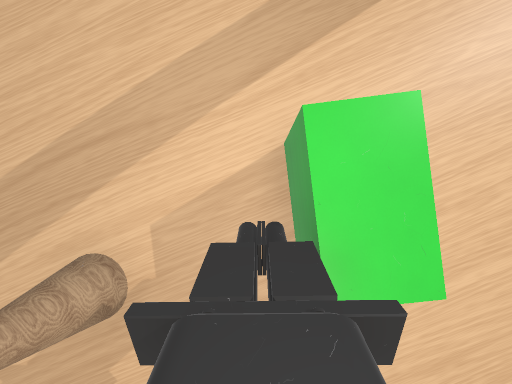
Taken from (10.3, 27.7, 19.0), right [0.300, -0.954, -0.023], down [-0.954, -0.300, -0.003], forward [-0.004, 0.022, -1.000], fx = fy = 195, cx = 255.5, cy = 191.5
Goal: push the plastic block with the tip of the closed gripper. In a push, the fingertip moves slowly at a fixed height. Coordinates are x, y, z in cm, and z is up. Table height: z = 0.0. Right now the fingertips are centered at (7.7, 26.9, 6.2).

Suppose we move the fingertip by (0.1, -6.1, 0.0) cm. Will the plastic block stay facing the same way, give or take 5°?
No

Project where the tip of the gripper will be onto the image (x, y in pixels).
(351, 261)

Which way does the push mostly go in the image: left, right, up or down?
right
